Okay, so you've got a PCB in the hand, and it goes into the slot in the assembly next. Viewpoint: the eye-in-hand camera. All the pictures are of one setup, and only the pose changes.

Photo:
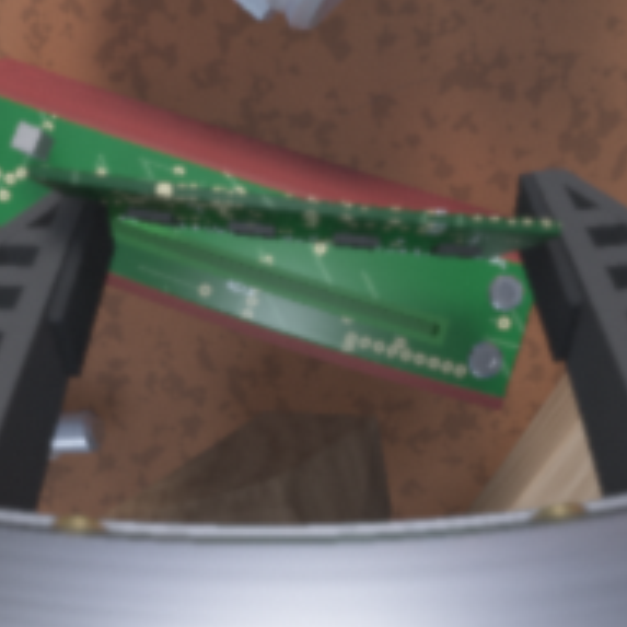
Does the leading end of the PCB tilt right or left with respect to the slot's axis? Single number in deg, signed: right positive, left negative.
0
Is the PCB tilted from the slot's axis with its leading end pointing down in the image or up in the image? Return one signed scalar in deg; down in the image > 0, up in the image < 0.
0
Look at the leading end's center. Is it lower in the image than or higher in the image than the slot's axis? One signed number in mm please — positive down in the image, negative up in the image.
-5.6
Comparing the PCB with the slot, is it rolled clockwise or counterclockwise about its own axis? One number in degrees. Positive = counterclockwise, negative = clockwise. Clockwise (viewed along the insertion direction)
12
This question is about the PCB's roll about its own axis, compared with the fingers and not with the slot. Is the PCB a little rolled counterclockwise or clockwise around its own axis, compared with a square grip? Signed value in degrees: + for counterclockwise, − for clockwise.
-8
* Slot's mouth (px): (253, 273)
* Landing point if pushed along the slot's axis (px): (297, 238)
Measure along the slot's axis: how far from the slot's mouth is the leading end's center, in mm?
Unclear from nearly end-on: roughly 0 to 8 mm. A look from the side would settle it.

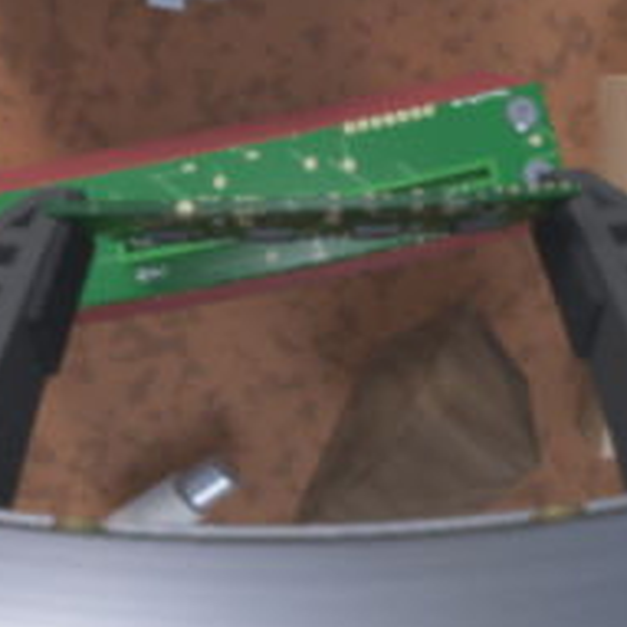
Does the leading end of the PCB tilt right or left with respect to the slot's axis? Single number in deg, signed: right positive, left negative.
0
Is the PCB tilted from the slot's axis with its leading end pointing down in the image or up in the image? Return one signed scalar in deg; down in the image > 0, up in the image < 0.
0
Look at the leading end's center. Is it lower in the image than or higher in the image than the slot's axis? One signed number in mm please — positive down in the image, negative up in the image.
4.2
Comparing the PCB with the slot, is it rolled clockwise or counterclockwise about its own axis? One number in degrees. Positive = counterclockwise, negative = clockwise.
-10
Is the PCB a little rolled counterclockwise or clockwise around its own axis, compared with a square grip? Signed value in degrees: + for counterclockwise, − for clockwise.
0
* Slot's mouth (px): (308, 212)
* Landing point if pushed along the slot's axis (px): (313, 238)
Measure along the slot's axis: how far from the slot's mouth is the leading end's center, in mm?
Unclear from nearly end-on: roughly 0 to 9 mm. A look from the side would settle it.

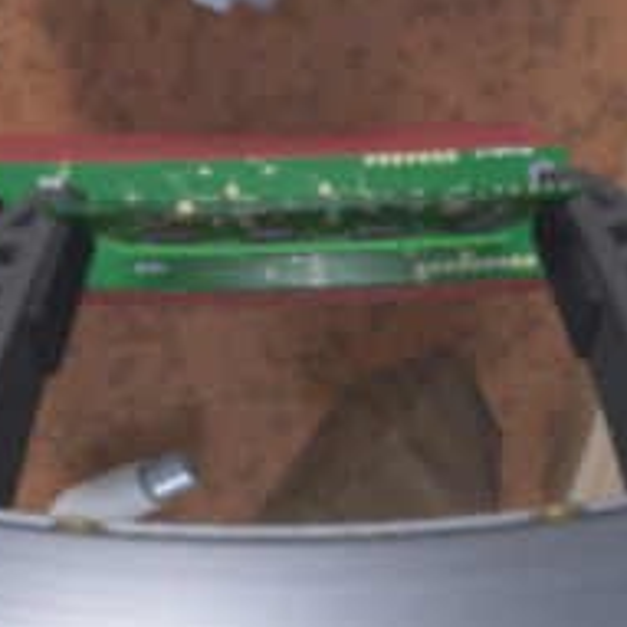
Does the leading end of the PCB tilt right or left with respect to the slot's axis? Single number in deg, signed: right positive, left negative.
0
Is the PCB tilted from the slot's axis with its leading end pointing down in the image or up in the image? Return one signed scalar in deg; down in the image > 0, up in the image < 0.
0
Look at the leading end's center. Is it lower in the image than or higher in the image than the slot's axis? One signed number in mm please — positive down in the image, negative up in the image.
0.1
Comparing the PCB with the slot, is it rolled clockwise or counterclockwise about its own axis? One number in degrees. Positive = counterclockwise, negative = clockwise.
0
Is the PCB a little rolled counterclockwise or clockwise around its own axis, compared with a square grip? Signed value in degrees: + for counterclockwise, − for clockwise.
0
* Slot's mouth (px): (313, 238)
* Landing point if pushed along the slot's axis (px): (313, 238)
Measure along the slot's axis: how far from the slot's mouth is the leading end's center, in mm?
Unclear from nearly end-on: roughly 0 to 10 mm. A look from the side would settle it.

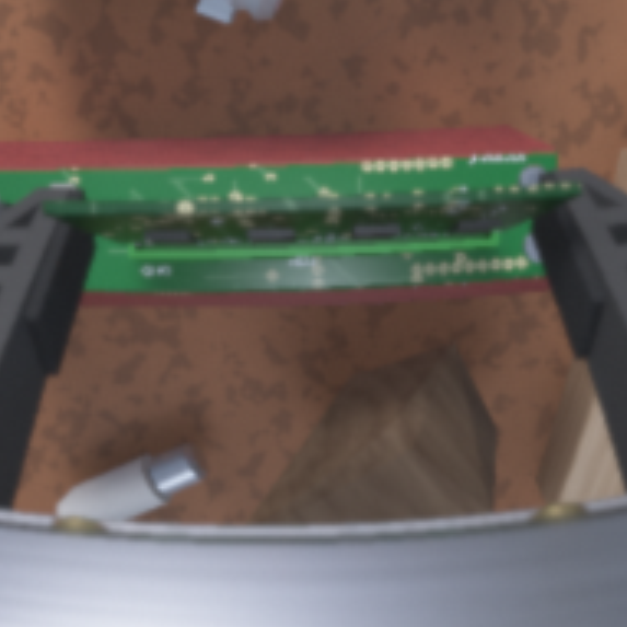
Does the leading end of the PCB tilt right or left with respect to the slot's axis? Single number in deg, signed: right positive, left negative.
0
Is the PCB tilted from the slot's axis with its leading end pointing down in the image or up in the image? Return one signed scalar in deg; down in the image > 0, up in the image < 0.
0
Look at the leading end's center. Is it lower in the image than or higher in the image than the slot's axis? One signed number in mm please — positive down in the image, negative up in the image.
0.0
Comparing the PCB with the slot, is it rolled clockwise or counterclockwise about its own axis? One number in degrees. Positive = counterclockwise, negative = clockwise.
0
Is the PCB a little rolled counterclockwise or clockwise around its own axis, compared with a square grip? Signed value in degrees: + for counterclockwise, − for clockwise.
0
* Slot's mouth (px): (313, 242)
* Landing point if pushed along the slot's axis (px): (313, 242)
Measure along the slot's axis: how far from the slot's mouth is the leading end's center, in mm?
Unclear from nearly end-on: roughly 2 to 16 mm. A look from the side would settle it.

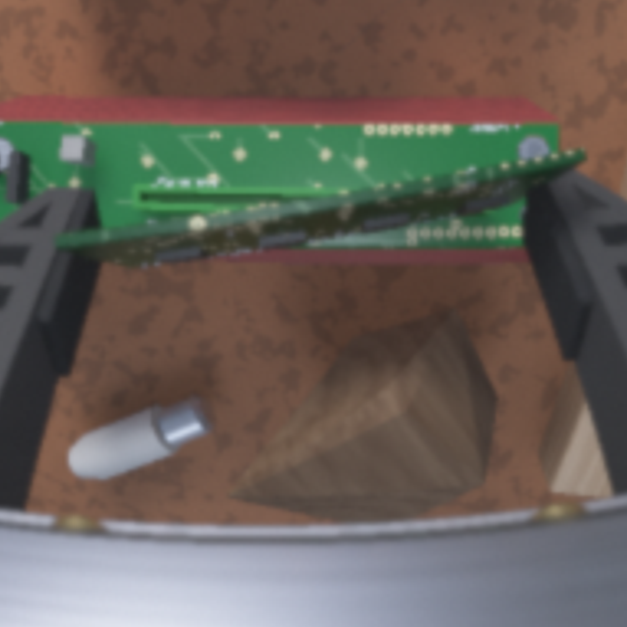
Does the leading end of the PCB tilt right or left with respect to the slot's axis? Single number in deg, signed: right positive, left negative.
-3
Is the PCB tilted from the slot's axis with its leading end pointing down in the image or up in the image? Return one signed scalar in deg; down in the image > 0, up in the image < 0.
2
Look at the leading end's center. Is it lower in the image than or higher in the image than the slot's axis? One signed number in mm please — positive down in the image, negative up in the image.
6.9
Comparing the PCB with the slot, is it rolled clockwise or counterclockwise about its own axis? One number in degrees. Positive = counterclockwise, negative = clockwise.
10
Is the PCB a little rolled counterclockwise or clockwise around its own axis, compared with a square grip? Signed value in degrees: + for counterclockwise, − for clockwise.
7
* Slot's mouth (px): (310, 200)
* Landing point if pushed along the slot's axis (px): (325, 240)
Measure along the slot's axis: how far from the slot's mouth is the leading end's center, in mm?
Unclear from nearly end-on: roughly 4 to 19 mm. A look from the side would settle it.
